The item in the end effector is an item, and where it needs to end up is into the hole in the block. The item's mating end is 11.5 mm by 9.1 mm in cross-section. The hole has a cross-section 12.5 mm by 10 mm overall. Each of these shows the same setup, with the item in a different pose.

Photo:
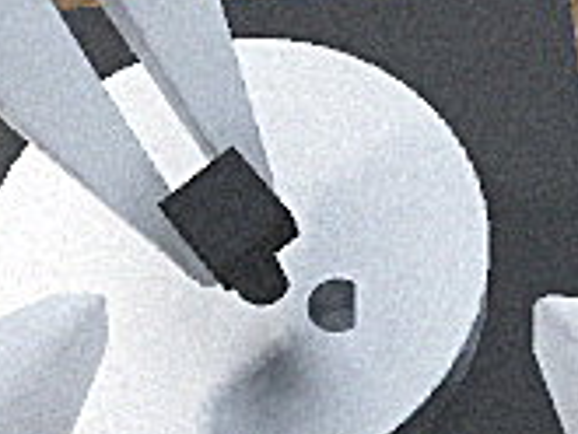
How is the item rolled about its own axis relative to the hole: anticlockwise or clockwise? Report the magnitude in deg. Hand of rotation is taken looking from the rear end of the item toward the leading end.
anticlockwise, 38°
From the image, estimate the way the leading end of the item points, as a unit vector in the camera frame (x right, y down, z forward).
[0.10, 0.35, 0.93]

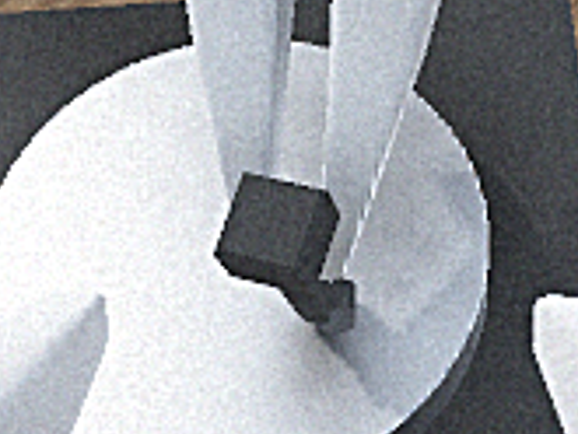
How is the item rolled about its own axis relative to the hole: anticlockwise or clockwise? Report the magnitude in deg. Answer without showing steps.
clockwise, 20°
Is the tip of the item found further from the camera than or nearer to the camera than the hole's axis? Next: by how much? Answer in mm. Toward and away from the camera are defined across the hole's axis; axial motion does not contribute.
0.0 mm
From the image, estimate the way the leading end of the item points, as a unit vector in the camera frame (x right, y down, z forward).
[0.20, 0.40, 0.90]

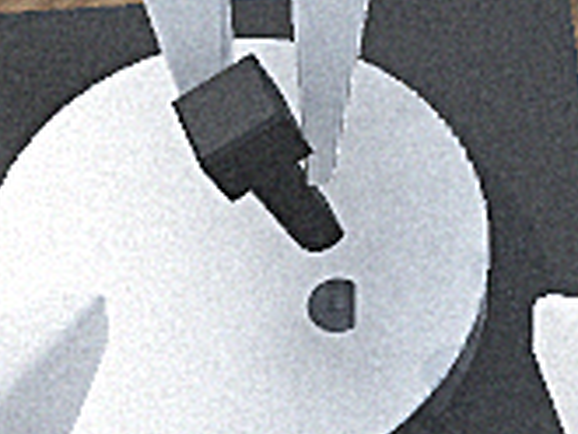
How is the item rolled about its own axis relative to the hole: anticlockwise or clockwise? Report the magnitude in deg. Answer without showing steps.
anticlockwise, 23°
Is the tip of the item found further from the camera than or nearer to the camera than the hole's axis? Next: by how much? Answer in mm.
further, 3.6 mm
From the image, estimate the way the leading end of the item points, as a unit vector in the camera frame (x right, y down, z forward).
[0.36, 0.49, 0.80]

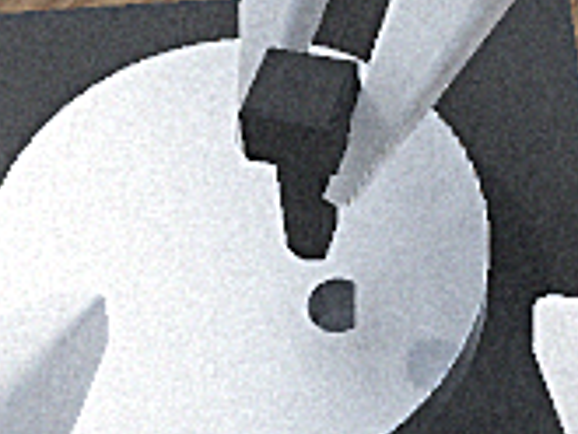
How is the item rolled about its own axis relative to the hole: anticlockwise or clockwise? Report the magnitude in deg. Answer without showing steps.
clockwise, 16°
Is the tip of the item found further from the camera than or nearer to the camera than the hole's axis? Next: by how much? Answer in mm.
further, 3.0 mm
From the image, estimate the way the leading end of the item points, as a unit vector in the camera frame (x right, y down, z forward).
[0.05, 0.64, 0.76]

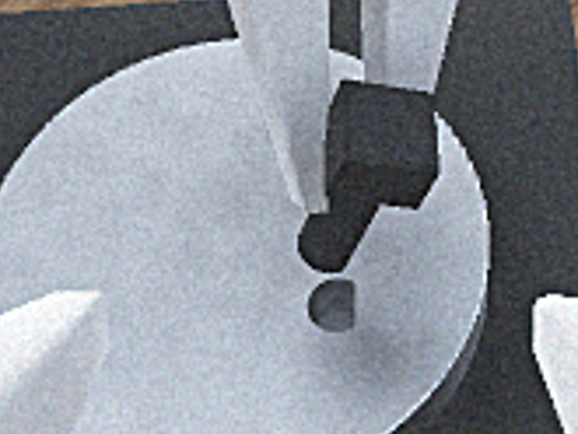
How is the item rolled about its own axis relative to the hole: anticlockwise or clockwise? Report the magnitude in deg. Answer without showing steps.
clockwise, 1°
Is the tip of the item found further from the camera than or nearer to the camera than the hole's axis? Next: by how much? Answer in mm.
nearer, 0.3 mm
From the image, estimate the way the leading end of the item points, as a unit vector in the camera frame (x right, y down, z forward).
[-0.26, 0.52, 0.81]

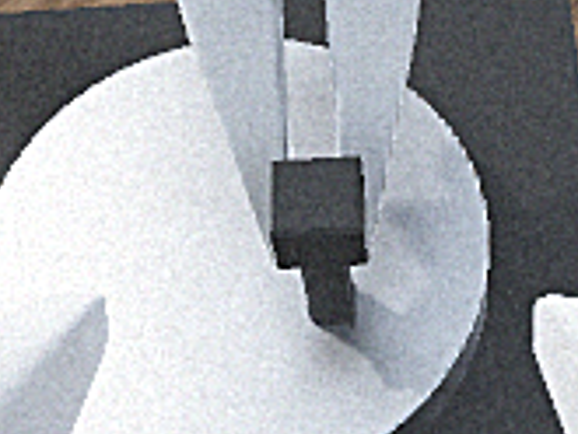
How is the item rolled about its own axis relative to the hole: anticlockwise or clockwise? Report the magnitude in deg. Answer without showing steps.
0°
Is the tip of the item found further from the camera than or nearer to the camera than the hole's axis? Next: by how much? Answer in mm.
0.0 mm
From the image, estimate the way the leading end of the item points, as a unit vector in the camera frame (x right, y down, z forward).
[0.08, 0.53, 0.84]

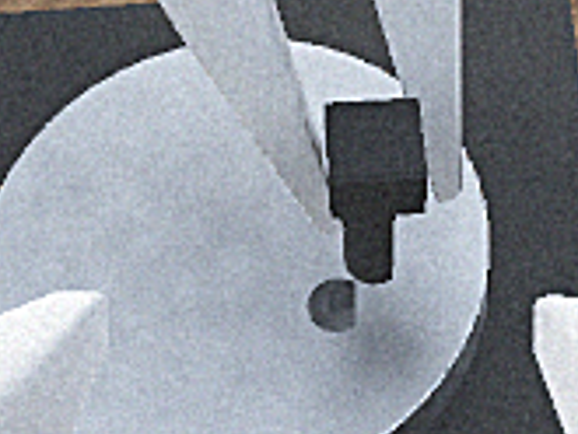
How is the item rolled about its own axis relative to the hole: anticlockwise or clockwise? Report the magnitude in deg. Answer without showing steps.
anticlockwise, 3°
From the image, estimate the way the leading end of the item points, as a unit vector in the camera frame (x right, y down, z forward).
[0.02, 0.53, 0.85]

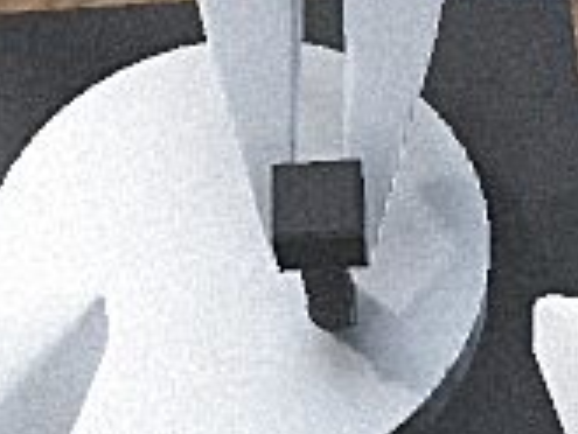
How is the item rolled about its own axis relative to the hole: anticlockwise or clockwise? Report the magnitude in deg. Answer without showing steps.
0°
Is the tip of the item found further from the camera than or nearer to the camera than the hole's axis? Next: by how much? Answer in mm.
nearer, 0.2 mm
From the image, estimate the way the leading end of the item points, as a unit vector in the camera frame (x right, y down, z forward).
[0.08, 0.53, 0.84]
